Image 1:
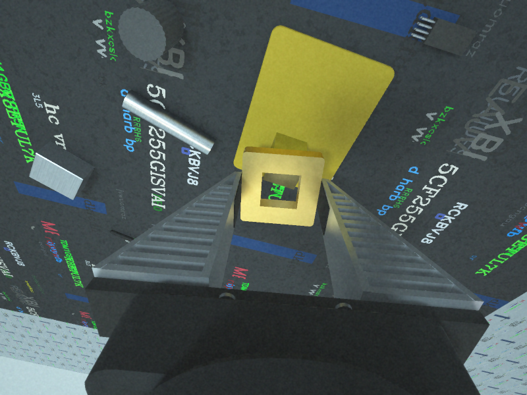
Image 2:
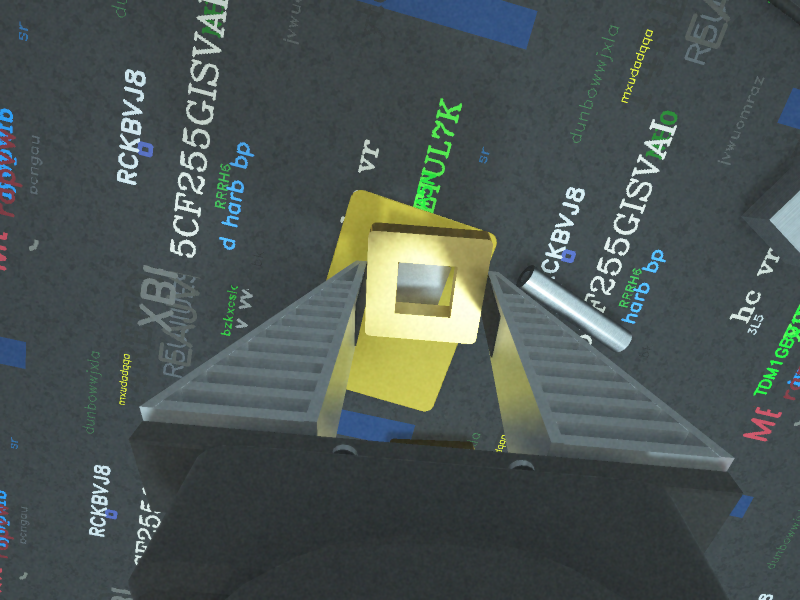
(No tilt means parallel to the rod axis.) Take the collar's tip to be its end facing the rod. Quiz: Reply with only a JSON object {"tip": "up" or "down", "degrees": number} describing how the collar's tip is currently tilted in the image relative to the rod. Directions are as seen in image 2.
{"tip": "up", "degrees": 13}
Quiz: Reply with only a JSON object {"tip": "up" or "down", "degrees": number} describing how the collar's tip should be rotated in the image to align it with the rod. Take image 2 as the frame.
{"tip": "down", "degrees": 13}
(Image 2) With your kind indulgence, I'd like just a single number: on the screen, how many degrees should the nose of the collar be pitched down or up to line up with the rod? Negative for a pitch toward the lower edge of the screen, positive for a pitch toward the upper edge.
-13°
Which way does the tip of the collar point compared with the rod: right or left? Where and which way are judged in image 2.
Right
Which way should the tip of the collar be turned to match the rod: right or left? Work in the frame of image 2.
Left
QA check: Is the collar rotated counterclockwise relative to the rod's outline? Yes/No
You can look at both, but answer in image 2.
Yes
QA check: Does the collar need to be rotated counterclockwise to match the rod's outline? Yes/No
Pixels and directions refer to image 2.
No
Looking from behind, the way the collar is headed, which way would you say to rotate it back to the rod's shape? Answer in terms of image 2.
Clockwise.
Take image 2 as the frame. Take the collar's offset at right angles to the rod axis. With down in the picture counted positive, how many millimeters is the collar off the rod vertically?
-3 mm
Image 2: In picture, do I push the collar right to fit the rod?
No
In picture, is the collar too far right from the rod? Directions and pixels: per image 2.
Yes
